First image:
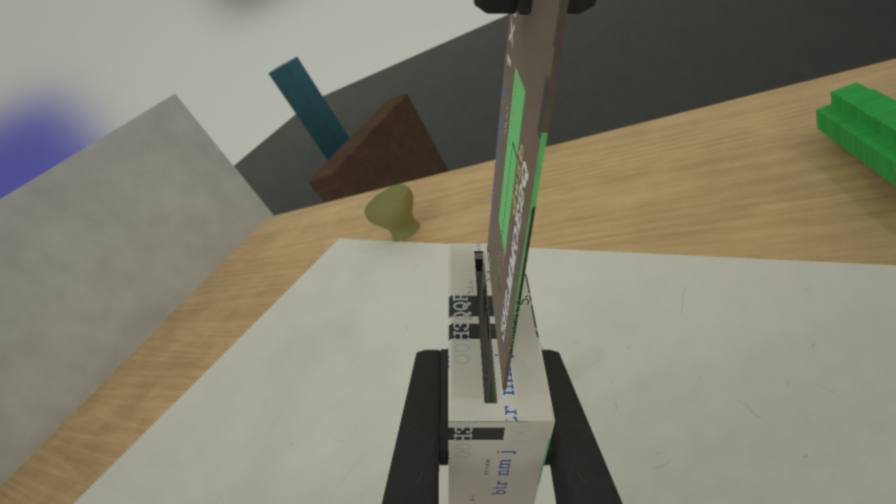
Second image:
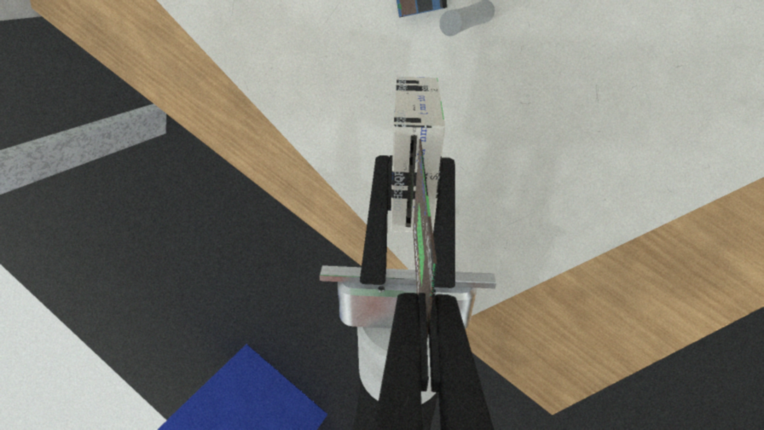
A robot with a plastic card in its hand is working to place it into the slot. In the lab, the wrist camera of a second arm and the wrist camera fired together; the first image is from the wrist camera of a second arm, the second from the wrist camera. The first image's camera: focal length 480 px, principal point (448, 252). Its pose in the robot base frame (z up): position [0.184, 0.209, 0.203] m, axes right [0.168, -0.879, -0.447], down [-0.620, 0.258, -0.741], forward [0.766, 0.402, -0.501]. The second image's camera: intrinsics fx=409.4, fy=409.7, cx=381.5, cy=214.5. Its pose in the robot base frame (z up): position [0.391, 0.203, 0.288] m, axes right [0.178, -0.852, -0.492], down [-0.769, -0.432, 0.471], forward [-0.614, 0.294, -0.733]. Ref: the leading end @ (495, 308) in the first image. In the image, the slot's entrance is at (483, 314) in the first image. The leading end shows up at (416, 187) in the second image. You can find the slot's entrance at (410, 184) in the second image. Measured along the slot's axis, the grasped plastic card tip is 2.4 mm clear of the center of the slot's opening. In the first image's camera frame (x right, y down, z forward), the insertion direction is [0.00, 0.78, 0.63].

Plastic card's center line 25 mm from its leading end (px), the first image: (503, 233)
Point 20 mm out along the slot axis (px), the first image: (487, 258)
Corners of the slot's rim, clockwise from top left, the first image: (474, 250), (483, 250), (497, 403), (484, 403)
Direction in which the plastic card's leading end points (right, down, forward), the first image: [-0.03, 0.80, 0.60]
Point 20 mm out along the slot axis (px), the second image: (411, 208)
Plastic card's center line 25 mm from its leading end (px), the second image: (419, 216)
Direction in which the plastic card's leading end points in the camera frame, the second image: [0.02, -0.58, 0.81]
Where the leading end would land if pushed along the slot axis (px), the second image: (416, 185)
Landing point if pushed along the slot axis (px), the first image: (494, 314)
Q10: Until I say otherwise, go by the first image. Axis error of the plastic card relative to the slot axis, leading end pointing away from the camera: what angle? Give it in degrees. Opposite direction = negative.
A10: -2
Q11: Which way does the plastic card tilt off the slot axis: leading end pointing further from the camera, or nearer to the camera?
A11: Nearer
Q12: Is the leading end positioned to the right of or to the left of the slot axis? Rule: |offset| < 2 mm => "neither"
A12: Right
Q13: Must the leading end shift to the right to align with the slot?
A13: No
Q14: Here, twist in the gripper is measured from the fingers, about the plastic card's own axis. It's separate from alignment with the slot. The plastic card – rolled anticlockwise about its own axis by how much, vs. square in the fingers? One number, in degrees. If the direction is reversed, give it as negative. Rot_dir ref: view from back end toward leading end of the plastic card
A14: 0
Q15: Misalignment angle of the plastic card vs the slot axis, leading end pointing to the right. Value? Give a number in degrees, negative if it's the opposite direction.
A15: -1
